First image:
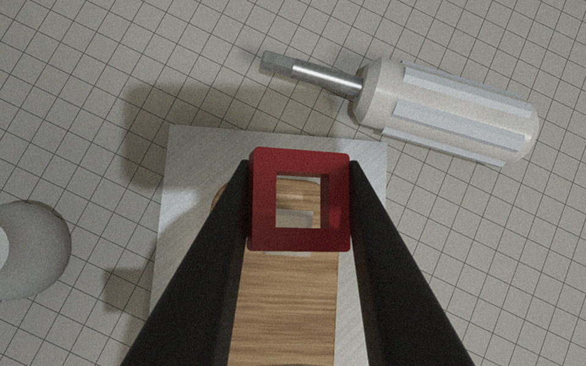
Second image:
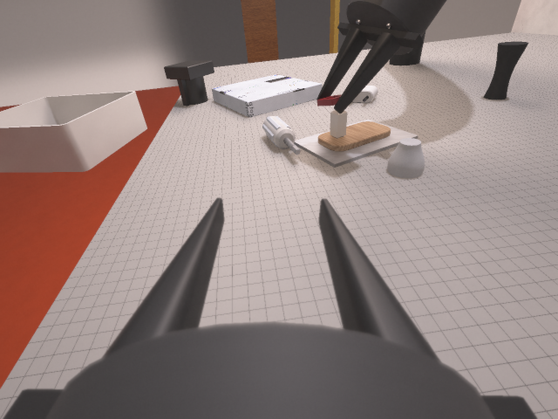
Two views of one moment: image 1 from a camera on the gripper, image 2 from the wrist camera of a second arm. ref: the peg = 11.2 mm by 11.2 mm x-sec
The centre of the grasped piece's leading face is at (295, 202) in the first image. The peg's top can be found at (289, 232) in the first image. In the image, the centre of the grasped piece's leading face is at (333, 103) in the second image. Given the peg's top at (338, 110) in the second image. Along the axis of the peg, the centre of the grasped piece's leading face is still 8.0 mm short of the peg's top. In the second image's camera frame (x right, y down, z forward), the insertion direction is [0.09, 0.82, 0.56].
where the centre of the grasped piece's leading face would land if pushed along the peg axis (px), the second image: (333, 112)
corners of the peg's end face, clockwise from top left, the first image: (275, 214), (306, 217), (304, 249), (272, 247)
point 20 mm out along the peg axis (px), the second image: (340, 88)
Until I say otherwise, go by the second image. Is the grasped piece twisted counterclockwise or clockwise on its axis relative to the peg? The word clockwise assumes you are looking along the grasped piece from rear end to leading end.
counterclockwise
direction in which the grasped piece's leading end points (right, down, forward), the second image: [0.20, 0.89, 0.40]
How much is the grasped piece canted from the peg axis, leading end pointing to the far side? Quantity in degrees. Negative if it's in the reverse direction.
-9
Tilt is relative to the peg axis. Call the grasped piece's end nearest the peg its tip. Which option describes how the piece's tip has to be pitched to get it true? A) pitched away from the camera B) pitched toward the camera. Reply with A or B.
A
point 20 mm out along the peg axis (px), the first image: (298, 227)
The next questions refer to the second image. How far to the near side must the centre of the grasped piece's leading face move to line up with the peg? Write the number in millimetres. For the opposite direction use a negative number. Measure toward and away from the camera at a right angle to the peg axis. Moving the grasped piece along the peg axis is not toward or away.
-3.9
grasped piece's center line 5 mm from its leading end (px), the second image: (333, 97)
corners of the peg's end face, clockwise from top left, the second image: (333, 110), (339, 108), (344, 110), (338, 112)
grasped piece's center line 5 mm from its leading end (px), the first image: (302, 200)
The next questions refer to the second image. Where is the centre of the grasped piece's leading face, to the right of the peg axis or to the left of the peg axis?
left
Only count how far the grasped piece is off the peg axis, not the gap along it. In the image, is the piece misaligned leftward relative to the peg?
Yes
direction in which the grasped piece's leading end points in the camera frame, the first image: [-0.30, 0.16, 0.94]
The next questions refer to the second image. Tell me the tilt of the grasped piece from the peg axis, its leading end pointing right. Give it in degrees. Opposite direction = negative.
+8
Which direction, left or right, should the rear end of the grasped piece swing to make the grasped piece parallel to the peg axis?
right
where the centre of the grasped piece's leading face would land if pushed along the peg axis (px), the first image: (292, 206)
